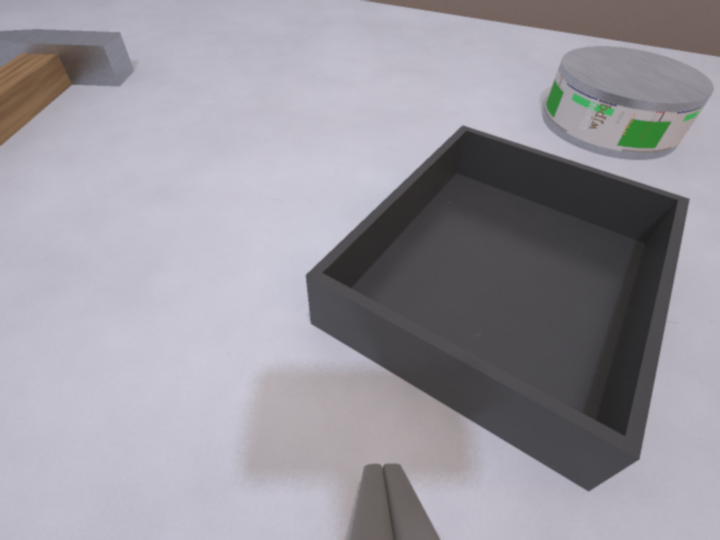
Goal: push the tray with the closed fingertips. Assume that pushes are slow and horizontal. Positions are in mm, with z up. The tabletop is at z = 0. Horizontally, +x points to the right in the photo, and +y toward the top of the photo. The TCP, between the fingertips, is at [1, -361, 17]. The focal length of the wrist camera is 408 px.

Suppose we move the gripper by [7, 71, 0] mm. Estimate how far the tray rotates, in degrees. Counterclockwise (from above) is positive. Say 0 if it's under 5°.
-16

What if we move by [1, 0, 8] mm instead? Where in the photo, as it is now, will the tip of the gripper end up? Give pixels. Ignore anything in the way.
[389, 463]

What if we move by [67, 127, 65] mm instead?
[566, 41]

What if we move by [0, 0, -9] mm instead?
[379, 482]

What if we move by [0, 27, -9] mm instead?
[377, 392]

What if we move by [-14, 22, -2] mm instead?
[333, 397]
